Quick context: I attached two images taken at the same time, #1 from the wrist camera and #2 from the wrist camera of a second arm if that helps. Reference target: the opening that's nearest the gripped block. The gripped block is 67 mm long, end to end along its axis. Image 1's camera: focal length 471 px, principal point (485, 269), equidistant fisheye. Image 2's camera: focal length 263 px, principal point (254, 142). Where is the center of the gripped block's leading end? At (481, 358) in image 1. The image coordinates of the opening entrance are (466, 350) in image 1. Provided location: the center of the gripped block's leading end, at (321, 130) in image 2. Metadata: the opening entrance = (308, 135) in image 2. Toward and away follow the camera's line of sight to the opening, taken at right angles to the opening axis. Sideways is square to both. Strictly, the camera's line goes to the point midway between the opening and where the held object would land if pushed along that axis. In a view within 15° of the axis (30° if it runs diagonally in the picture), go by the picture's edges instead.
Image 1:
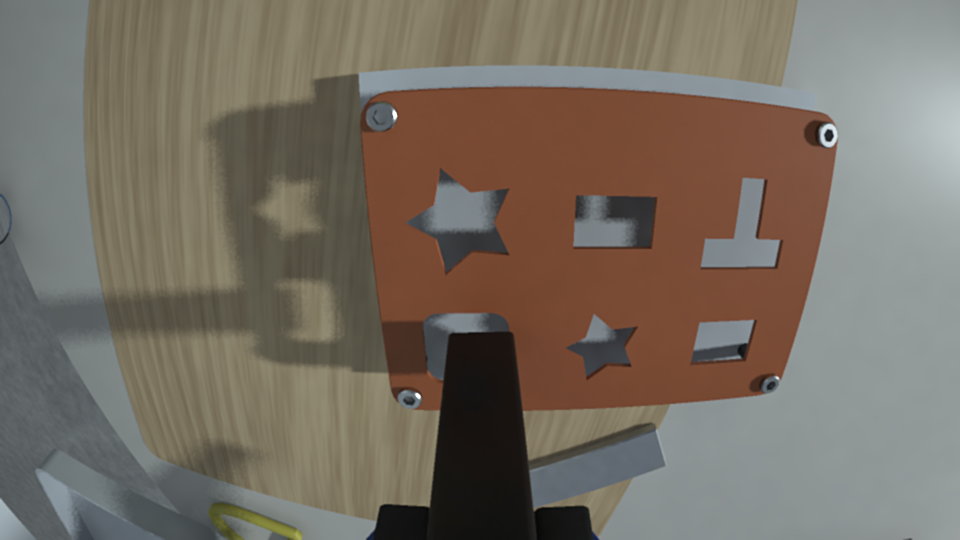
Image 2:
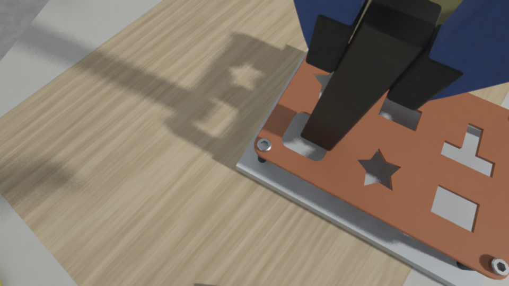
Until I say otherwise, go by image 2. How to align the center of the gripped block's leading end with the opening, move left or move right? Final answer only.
Left
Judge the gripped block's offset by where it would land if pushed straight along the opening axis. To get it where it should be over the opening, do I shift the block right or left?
left
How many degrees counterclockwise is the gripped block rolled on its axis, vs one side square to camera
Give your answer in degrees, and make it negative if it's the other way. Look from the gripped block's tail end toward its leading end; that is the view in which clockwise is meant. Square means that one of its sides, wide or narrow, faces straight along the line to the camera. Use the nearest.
7
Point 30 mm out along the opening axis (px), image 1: (458, 428)
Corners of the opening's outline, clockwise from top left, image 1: (420, 313), (509, 313), (508, 384), (427, 383)
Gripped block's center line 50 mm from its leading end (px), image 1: (482, 525)
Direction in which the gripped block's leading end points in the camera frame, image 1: [-0.01, -0.39, 0.92]
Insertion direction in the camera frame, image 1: [0.02, -0.40, 0.92]
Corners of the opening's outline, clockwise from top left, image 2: (298, 108), (338, 127), (320, 164), (278, 143)
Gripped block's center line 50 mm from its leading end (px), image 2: (370, 60)
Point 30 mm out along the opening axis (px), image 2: (325, 103)
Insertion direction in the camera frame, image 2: [-0.02, 0.38, 0.93]
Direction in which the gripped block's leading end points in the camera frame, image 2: [-0.05, 0.37, 0.93]
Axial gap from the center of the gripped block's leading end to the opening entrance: 6.5 mm
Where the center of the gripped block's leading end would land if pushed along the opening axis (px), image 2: (318, 136)
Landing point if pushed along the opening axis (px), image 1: (482, 344)
